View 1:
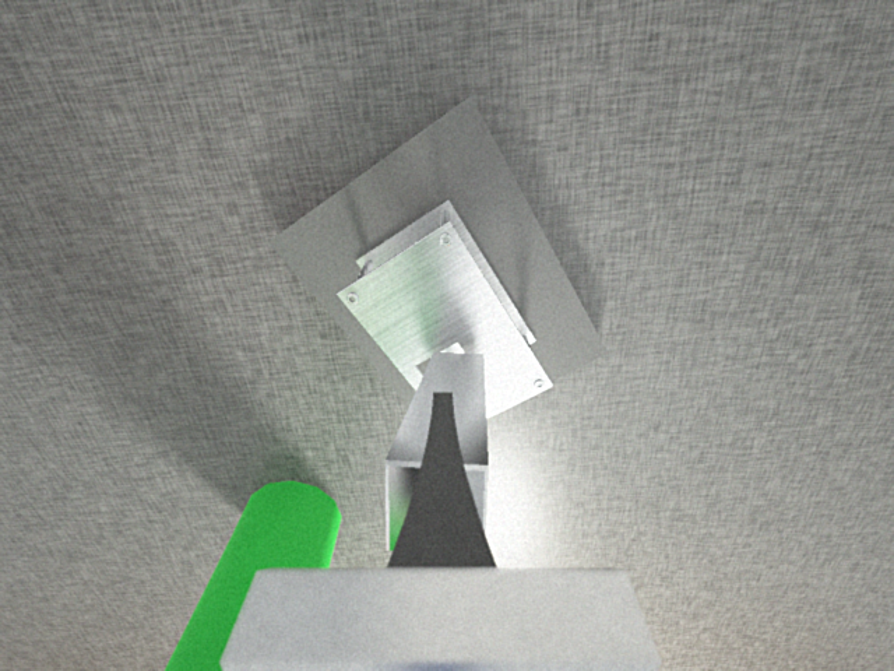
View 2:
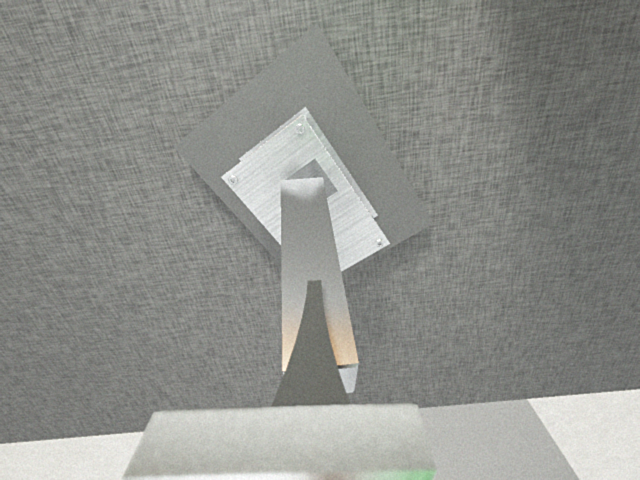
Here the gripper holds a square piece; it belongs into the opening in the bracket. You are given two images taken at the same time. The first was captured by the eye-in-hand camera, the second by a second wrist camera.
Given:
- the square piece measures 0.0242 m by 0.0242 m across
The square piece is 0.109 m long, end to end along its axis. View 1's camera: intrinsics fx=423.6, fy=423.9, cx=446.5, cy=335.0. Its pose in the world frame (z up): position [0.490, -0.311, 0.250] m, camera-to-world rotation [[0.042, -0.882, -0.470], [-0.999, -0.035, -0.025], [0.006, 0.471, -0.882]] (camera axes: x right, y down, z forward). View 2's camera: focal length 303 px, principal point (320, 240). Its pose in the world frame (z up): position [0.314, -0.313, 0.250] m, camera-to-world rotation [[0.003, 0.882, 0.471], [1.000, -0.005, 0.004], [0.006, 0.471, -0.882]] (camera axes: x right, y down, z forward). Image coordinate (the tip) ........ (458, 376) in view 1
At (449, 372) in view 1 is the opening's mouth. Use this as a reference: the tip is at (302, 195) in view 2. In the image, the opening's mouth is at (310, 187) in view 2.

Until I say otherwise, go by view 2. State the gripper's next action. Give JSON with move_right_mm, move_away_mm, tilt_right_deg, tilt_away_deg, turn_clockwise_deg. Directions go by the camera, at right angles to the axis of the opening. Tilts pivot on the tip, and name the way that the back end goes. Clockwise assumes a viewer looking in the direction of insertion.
{"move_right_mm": 3.9, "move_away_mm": -3.2, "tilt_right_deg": -7, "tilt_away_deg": -16, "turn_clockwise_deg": -33}
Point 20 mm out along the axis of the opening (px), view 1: (449, 396)
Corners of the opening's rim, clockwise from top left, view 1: (414, 366), (457, 342), (483, 378), (441, 400)
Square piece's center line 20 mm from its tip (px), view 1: (456, 389)
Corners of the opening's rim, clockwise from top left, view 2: (281, 182), (314, 158), (338, 191), (305, 213)
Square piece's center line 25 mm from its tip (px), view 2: (305, 222)
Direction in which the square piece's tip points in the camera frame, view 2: [-0.10, -0.70, 0.71]
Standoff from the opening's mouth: 0.74 cm
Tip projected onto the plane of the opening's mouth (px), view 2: (303, 191)
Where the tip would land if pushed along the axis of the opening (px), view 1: (457, 368)
